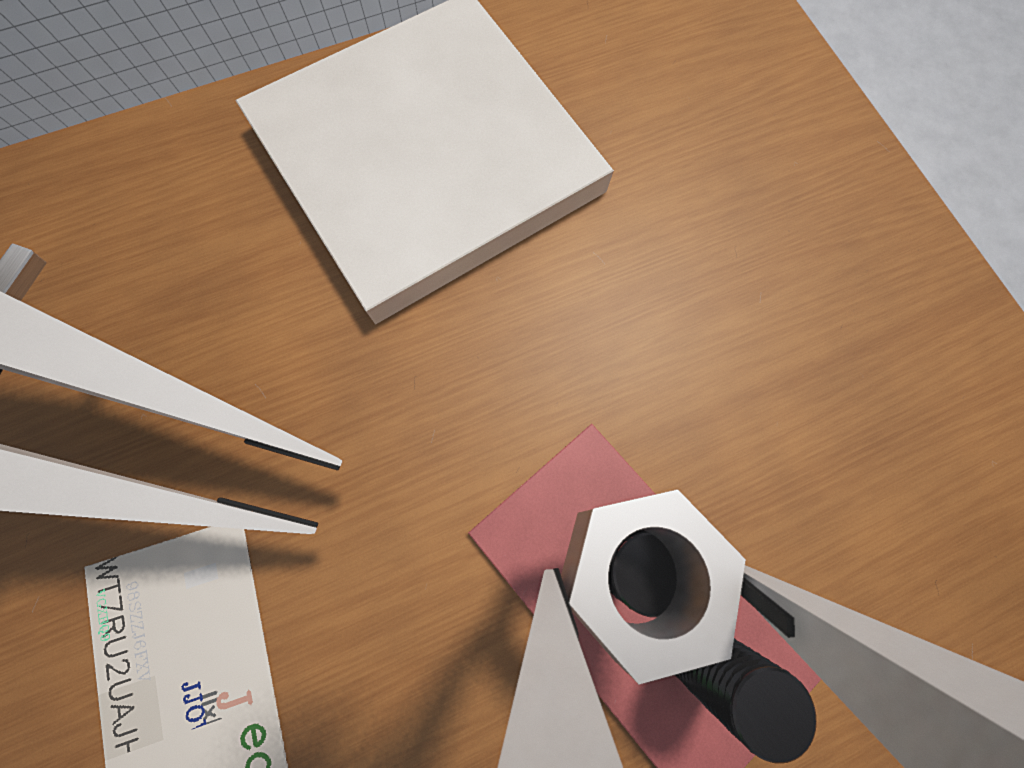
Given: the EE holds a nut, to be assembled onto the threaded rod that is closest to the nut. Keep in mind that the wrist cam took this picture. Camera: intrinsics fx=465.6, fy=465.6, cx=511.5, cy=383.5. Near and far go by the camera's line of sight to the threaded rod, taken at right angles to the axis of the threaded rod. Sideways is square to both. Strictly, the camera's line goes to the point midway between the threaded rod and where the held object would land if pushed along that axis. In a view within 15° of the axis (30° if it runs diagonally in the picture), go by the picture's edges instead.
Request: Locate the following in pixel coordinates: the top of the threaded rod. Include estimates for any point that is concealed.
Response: (653, 574)
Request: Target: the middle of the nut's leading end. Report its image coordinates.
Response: (633, 574)
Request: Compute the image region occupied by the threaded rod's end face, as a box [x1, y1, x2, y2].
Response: [616, 535, 690, 615]
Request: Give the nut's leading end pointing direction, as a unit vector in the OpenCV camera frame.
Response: [-0.06, 0.31, 0.95]
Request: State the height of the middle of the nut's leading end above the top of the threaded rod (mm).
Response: 4 mm
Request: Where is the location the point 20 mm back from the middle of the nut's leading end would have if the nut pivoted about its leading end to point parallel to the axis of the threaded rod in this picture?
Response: (656, 587)
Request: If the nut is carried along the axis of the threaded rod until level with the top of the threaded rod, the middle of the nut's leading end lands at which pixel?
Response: (628, 571)
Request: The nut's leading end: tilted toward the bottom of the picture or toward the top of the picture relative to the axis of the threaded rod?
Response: Down
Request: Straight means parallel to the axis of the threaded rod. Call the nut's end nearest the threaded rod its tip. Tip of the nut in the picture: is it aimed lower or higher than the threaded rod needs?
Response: lower
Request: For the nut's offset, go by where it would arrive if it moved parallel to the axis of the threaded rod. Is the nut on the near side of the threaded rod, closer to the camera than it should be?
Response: Yes
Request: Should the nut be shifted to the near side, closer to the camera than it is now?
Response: No
